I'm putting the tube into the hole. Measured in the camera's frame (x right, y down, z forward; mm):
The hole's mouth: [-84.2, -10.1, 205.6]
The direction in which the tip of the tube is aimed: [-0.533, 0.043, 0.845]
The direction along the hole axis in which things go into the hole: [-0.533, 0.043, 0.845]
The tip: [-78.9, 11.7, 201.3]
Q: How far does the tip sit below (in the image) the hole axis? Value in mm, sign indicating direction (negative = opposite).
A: +22.0
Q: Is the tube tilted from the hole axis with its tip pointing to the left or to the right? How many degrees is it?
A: 0 degrees
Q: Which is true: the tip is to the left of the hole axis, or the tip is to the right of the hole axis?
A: right
